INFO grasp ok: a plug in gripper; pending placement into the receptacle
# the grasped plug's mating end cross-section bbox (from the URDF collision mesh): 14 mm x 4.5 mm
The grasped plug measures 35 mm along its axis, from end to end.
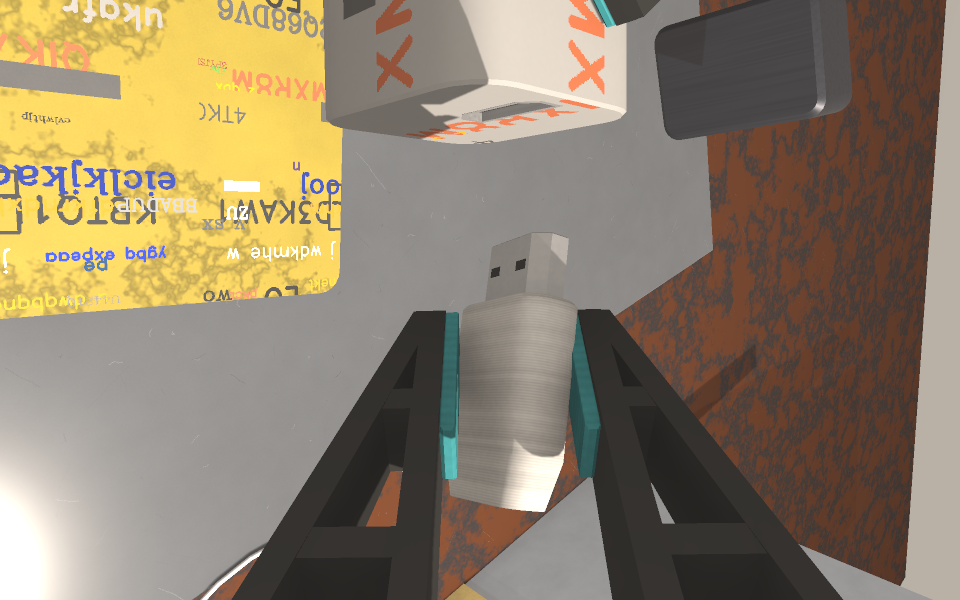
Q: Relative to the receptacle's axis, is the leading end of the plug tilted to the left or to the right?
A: Right

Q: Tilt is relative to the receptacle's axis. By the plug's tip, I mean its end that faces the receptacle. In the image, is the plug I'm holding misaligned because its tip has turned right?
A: Yes

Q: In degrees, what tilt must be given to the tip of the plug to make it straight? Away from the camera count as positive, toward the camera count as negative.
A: -17°

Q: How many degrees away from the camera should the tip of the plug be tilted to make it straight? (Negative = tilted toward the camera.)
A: -17°

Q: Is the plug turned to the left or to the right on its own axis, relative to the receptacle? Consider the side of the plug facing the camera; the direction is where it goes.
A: Left

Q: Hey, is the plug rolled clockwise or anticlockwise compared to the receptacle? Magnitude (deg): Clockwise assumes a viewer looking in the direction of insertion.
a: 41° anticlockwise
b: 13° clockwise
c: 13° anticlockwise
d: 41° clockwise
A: c

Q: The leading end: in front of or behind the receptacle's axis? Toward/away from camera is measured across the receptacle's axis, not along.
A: In front

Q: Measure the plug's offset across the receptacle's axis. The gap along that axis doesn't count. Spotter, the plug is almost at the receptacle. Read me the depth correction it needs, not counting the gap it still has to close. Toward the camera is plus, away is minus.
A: -5.4 mm
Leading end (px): (524, 243)
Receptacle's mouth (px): (504, 111)
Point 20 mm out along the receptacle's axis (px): (505, 250)
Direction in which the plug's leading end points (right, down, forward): [0.12, -0.97, 0.22]
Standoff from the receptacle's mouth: 0.0191 m
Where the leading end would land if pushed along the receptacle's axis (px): (523, 103)
